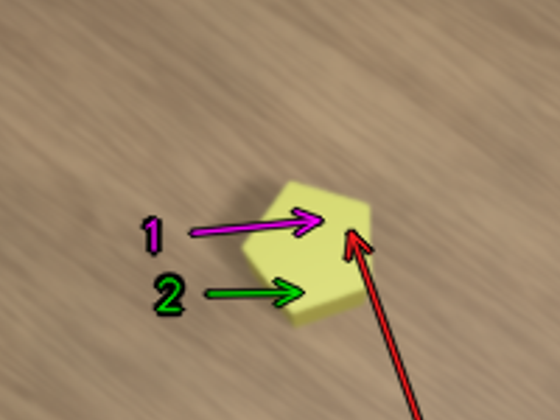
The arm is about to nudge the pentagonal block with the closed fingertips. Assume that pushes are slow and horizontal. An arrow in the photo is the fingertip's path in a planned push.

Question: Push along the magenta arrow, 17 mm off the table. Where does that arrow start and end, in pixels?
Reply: From [192, 233] to [318, 220]

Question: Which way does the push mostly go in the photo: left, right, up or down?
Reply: right

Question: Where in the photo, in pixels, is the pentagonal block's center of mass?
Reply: [312, 258]

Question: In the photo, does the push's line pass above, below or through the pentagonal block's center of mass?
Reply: Above it

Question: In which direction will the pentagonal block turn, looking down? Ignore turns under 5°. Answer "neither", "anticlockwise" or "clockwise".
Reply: clockwise
